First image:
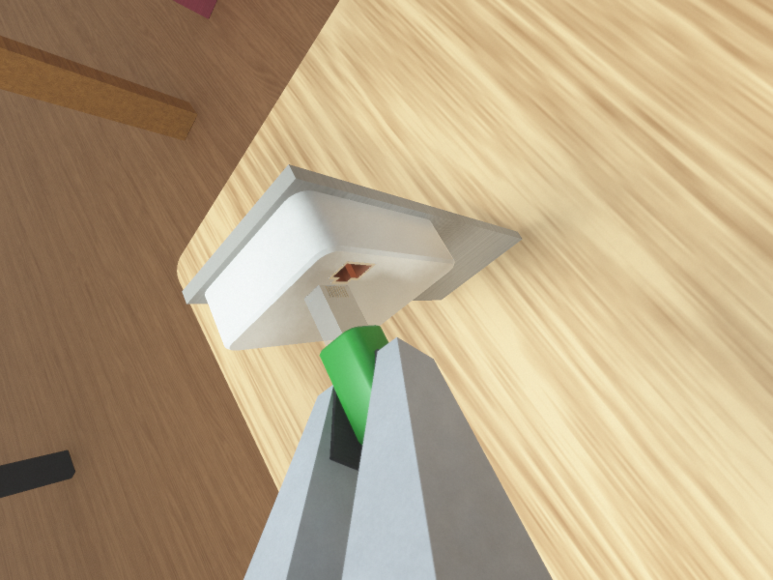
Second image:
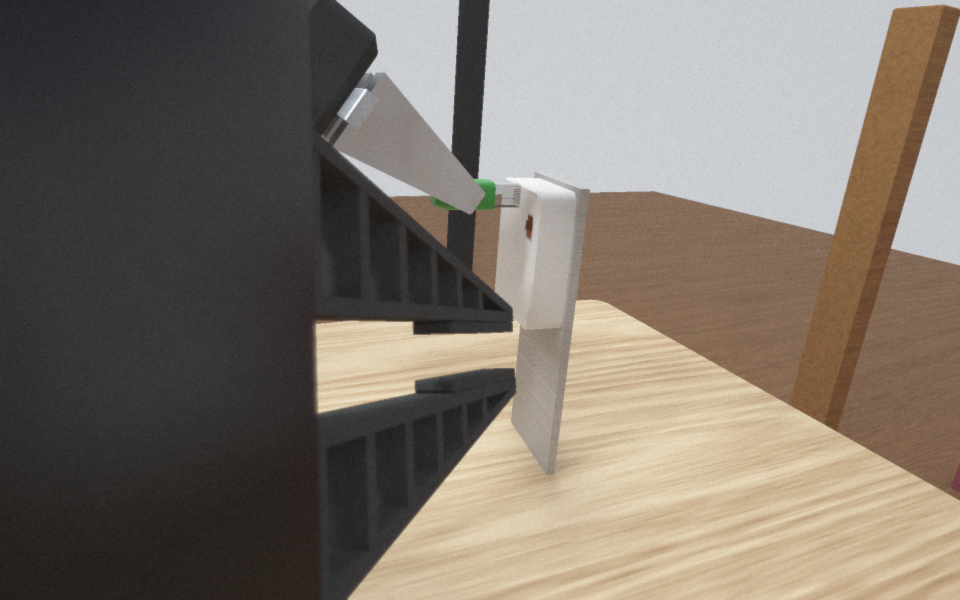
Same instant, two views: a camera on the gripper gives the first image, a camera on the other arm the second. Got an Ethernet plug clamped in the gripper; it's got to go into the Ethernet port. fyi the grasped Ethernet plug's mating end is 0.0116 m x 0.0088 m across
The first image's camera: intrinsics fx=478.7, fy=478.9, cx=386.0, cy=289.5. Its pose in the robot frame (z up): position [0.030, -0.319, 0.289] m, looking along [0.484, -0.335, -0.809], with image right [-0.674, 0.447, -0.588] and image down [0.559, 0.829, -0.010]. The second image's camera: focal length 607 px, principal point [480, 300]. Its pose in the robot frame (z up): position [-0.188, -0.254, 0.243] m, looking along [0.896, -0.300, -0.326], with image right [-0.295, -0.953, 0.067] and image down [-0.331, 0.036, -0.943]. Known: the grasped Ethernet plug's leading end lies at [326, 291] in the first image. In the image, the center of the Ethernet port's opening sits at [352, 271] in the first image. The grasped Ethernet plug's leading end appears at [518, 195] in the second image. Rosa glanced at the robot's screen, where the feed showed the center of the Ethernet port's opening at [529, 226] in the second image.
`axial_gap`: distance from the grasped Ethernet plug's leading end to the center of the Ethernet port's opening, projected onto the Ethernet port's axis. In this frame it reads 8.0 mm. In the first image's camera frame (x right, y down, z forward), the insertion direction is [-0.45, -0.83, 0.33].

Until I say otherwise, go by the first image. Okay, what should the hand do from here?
Move the Ethernet plug 9.4 mm right and 13.9 mm away from the camera. Then push it straight in.
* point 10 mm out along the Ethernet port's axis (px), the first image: [366, 298]
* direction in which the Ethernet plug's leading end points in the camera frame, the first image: [-0.45, -0.83, 0.33]
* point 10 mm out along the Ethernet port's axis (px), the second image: [511, 226]
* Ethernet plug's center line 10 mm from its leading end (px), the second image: [500, 194]
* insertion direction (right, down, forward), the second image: [0.95, -0.04, 0.30]
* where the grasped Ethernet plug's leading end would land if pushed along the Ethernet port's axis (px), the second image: [533, 195]
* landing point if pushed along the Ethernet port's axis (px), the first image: [314, 267]
